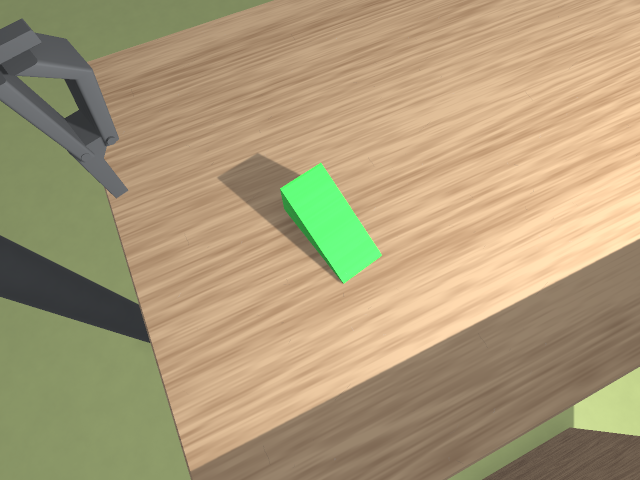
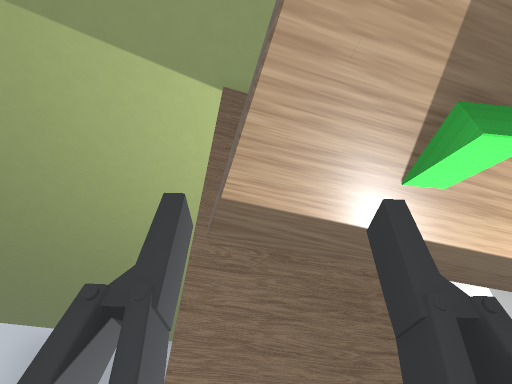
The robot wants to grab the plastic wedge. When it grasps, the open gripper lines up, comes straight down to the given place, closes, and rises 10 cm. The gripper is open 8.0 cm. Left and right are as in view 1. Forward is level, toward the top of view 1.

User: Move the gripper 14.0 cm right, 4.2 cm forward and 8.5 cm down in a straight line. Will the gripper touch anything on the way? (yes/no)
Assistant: no
